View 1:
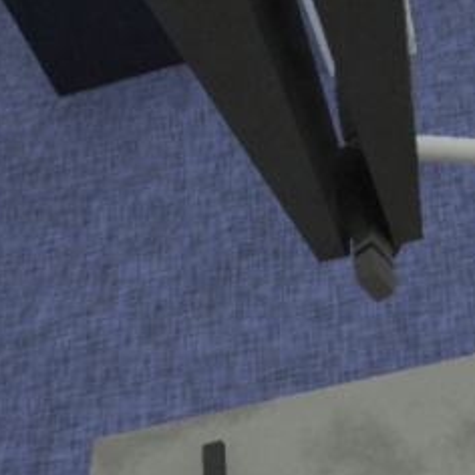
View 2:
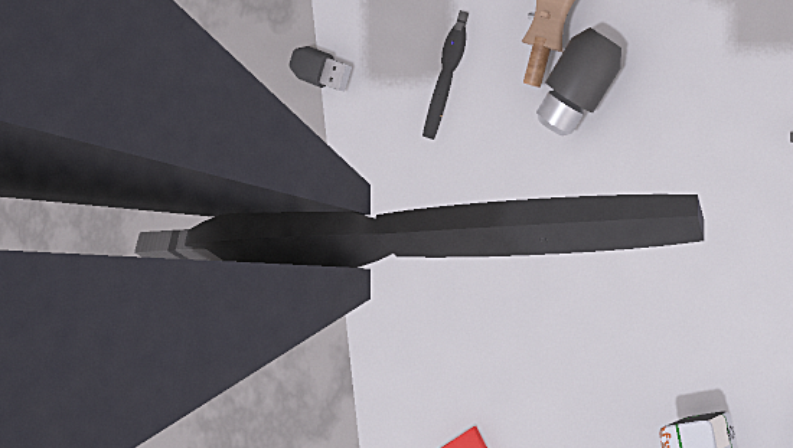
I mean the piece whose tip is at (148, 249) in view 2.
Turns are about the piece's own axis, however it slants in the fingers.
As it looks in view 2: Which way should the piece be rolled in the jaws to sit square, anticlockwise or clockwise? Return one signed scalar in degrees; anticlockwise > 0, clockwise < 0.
+22

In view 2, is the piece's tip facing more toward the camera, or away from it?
away

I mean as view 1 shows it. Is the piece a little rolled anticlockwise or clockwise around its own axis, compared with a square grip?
anticlockwise

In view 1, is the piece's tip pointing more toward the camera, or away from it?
toward
